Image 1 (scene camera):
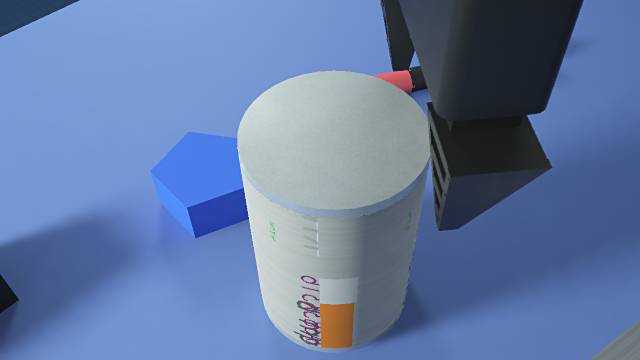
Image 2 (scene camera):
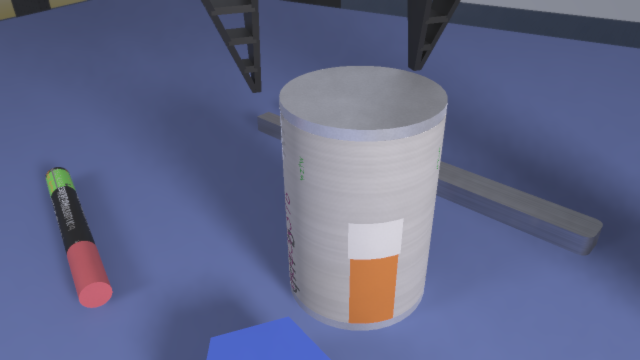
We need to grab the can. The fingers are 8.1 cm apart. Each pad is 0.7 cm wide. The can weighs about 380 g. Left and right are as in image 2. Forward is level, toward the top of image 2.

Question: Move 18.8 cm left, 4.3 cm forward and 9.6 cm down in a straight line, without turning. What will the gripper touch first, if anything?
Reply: Nothing
